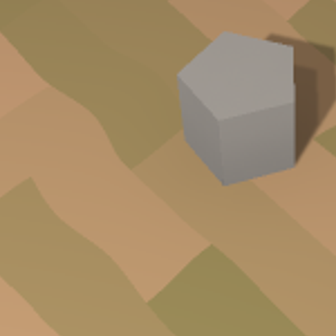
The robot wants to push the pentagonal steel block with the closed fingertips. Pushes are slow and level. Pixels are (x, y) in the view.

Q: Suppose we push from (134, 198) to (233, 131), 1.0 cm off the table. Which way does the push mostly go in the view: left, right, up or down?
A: right

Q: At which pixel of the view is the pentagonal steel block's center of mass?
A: (243, 108)

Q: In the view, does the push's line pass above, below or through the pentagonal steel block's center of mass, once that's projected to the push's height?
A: Through it

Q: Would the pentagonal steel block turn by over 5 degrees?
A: No.
